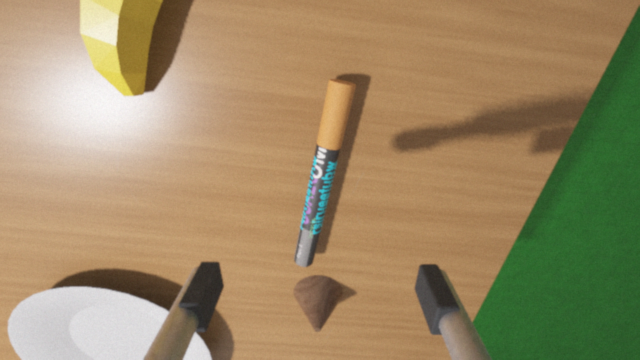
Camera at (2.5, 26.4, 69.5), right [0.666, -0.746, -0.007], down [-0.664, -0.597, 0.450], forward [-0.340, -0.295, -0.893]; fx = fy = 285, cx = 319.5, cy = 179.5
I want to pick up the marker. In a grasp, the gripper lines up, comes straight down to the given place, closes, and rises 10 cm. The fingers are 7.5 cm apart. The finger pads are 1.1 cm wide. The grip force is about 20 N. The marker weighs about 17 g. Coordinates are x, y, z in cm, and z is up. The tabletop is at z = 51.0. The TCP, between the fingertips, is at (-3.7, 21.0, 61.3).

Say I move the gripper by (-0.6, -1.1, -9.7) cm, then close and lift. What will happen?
It's held firmly, and lifts cleanly.
